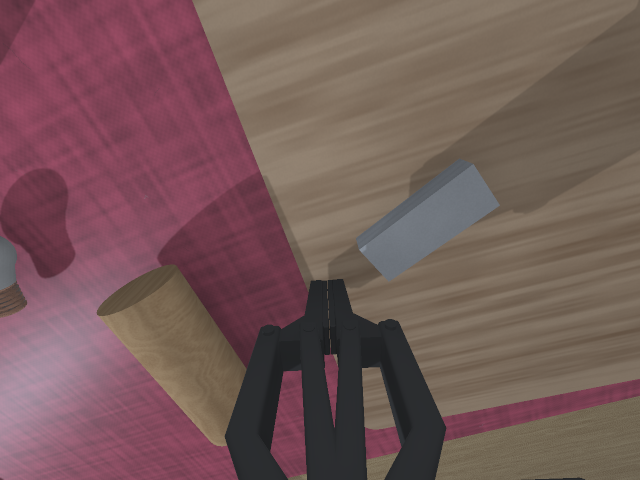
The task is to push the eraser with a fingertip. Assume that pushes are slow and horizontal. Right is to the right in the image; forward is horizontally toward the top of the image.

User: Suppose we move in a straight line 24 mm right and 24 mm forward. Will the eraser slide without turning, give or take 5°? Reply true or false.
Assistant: true

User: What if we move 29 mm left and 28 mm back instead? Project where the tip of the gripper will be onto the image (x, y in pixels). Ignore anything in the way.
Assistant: (273, 335)

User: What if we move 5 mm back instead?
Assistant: (327, 300)
